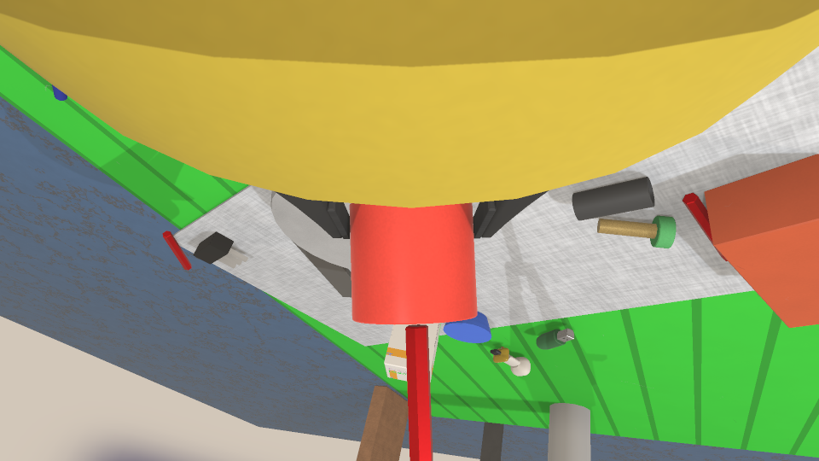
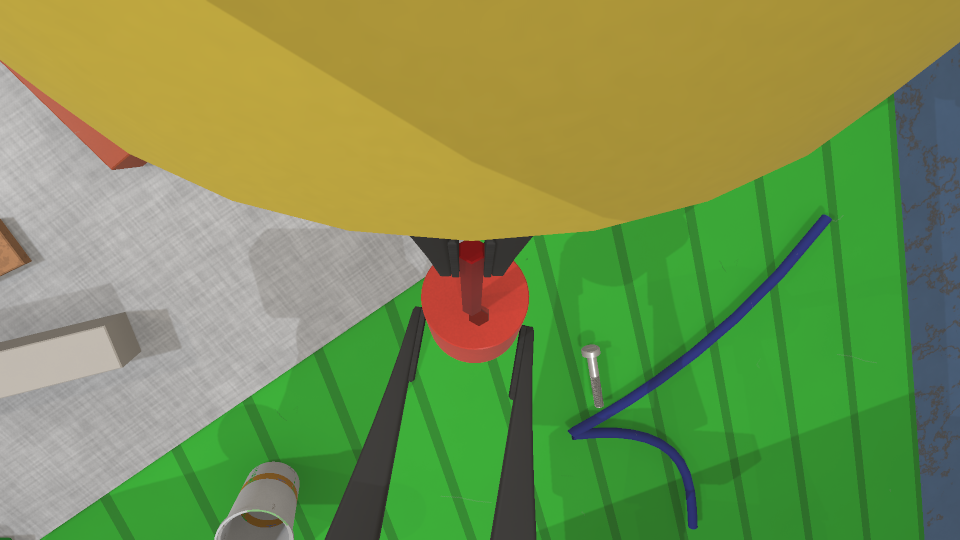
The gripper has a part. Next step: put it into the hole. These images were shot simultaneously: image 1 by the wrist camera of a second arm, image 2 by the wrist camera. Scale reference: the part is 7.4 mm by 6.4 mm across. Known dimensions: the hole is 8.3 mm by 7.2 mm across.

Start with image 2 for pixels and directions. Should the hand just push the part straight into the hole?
Not yet. Move the part 2.6 mm right and 2.7 mm toward the bottom of the picture. Then push it straight in.
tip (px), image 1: [416, 325]
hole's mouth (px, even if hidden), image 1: [406, 319]
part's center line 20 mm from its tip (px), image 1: [419, 392]
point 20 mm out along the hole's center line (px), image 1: [408, 387]
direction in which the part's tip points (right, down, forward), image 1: [-0.03, -1.00, 0.09]
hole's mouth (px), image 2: [478, 314]
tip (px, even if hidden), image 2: [471, 306]
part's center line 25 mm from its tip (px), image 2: [471, 287]
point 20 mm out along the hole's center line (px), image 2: [479, 301]
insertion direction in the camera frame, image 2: [-0.01, 0.29, 0.96]
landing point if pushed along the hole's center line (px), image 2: [471, 307]
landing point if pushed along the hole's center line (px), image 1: [416, 318]
